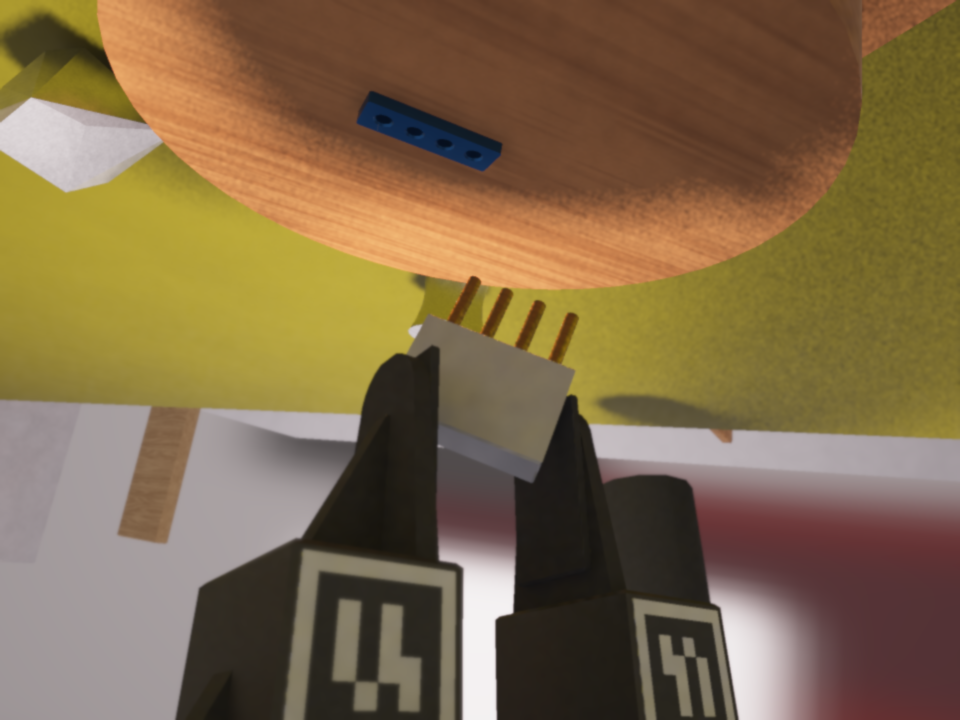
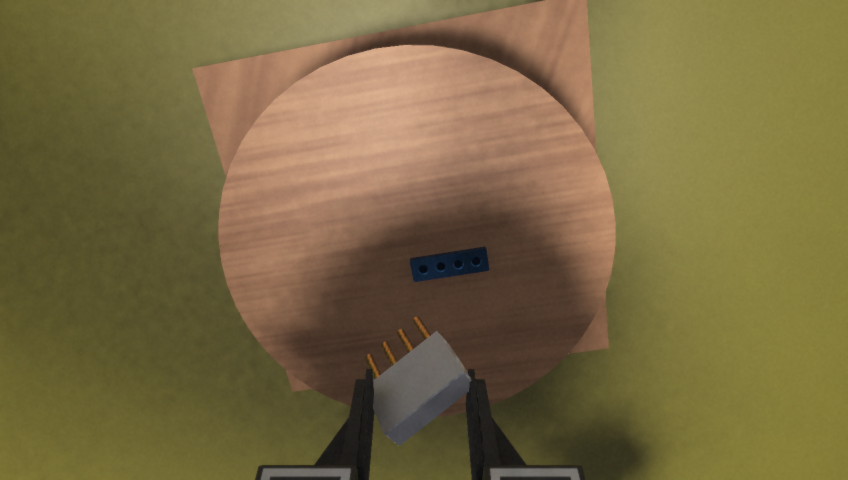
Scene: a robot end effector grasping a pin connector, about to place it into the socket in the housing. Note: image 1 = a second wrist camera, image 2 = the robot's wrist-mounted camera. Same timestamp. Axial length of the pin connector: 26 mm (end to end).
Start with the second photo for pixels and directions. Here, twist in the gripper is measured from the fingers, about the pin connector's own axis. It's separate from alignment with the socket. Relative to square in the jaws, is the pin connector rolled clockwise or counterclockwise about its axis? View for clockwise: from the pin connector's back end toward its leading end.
Counterclockwise
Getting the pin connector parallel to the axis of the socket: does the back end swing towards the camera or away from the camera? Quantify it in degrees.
Towards, 7 deg
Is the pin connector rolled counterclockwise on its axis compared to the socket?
Yes
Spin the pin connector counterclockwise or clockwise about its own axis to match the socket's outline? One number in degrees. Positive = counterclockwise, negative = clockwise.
-24
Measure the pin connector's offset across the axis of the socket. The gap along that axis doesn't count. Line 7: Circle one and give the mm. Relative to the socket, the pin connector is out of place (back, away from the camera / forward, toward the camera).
Back, away from the camera, 10.4 mm
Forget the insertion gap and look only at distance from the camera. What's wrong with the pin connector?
Too far from the camera.
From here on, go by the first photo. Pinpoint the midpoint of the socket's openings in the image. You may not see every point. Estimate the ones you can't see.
(429, 138)
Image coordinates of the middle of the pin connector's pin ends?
(523, 298)
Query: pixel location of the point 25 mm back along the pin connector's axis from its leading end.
(459, 438)
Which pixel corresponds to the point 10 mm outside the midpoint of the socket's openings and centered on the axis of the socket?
(419, 196)
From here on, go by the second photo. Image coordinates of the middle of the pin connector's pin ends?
(392, 338)
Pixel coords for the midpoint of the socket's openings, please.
(449, 265)
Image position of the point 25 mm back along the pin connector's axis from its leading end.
(430, 407)
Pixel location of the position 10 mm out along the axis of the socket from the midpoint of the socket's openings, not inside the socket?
(450, 280)
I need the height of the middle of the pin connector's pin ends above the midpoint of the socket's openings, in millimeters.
23.9 mm
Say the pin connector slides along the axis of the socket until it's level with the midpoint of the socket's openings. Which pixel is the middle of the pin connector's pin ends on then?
(398, 296)
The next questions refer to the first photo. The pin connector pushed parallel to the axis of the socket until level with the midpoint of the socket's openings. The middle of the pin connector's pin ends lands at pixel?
(542, 155)
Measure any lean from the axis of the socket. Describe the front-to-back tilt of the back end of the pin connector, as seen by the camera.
Leaning toward the camera
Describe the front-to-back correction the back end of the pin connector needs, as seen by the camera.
Leaning away from the camera
